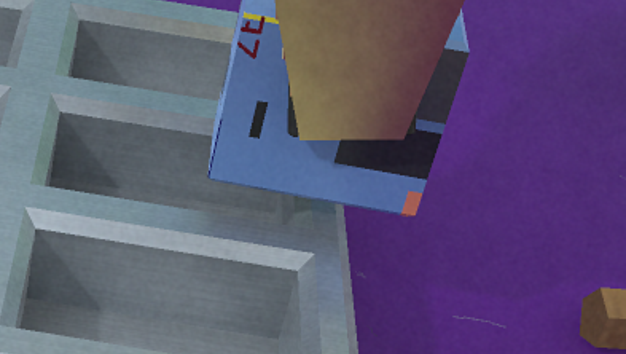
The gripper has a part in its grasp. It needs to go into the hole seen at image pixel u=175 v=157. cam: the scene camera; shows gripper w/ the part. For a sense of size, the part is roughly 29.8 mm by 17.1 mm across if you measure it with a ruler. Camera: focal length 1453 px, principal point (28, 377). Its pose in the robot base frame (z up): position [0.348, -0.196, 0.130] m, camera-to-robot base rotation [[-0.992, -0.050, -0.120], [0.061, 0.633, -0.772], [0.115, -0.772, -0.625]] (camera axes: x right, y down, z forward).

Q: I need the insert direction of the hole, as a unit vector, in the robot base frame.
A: [0.00, 0.00, -1.00]
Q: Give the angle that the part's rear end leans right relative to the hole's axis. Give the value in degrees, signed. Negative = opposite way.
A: 0.0
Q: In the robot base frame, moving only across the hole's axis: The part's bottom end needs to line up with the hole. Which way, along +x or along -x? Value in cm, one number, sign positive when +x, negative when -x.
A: 1.84
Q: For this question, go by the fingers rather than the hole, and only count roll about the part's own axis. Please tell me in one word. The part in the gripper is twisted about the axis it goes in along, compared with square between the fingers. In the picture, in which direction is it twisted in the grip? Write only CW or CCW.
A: CW
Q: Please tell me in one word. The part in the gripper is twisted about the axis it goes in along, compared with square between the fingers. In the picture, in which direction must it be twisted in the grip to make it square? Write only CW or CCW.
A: CCW
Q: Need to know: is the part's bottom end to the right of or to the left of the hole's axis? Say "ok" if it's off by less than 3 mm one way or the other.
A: Right
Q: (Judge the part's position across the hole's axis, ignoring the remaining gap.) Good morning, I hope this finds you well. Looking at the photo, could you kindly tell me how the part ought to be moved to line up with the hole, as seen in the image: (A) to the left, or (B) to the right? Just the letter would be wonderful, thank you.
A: A
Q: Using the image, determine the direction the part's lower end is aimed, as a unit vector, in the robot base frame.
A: [0.00, 0.00, -1.00]
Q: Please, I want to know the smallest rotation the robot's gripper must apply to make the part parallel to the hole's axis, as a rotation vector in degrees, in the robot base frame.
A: [0, 0, 0]
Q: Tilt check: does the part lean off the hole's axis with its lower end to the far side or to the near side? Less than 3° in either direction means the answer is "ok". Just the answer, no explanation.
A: ok
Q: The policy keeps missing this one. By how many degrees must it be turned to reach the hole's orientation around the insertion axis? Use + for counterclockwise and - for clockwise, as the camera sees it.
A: 2.5°
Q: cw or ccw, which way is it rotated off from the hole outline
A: cw
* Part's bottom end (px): (309, 172)
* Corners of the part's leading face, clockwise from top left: (218, 130), (402, 163), (406, 216), (212, 180)
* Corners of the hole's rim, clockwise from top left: (61, 100), (294, 137), (298, 219), (45, 178)
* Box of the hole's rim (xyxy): [45, 100, 298, 219]
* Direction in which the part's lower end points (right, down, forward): [-0.11, 0.77, 0.62]
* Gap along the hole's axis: 0.39 cm
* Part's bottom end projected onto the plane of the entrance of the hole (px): (303, 194)
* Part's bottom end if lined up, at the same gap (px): (179, 135)
